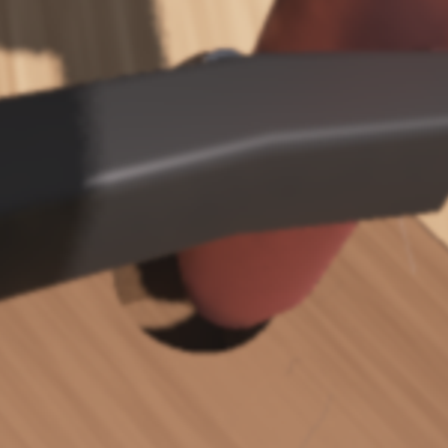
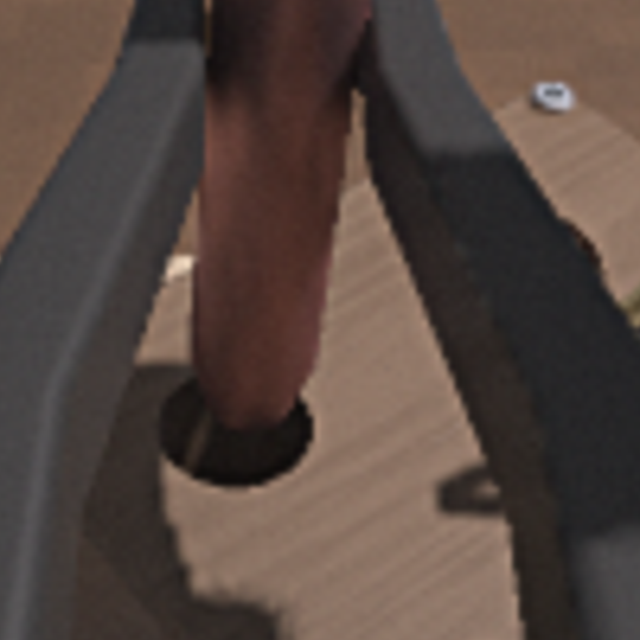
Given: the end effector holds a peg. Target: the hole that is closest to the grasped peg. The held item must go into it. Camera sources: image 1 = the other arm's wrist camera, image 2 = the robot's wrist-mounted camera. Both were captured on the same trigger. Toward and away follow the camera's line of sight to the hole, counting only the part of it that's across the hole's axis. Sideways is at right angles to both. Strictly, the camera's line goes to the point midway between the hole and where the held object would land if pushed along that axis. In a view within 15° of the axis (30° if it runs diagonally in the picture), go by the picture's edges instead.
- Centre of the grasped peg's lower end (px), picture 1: (231, 282)
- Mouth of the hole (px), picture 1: (196, 275)
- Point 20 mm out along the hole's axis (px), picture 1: (230, 193)
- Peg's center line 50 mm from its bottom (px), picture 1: (355, 54)
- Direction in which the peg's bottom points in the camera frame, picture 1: [-0.02, 0.43, 0.90]
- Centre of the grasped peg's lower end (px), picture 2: (248, 397)
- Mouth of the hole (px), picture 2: (235, 426)
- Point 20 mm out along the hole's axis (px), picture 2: (236, 322)
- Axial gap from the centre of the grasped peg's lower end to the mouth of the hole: 1.5 mm
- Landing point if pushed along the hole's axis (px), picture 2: (247, 405)
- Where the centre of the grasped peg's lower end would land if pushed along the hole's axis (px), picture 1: (229, 288)

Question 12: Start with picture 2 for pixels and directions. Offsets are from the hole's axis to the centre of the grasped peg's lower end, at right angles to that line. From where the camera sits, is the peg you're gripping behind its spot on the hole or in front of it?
Behind

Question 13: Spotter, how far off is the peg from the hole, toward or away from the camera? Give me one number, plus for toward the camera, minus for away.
-3.6 mm

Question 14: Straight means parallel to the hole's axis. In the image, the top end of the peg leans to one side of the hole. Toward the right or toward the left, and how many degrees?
Toward the right, 3°

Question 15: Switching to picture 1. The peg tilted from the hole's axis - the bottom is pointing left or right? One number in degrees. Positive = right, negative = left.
-1
